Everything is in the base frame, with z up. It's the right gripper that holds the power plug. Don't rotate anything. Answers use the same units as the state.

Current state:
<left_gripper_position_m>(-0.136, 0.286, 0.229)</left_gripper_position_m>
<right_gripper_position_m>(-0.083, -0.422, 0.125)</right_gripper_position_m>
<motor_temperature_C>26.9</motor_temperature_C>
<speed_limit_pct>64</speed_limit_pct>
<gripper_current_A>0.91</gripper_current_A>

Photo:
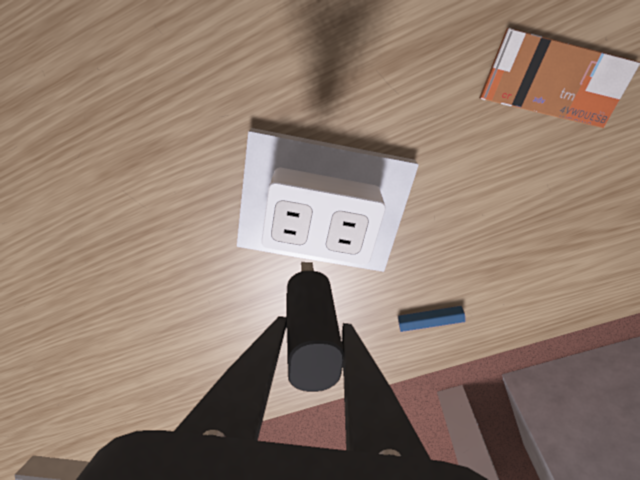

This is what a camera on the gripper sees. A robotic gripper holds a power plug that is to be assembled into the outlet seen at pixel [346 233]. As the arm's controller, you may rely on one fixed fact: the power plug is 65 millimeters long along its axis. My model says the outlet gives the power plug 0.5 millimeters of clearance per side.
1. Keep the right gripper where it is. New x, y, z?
(-0.083, -0.422, 0.125)

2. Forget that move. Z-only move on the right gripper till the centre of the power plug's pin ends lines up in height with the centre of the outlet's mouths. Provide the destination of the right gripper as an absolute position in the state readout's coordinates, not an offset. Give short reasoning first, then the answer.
Now at (-0.083, -0.422, 0.125)
Move by (0.000, 0.000, -0.047)
x: -0.083 + 0.000 = -0.083
y: -0.422 + 0.000 = -0.422
z: 0.125 - 0.047 = 0.078
=> (-0.083, -0.422, 0.078)
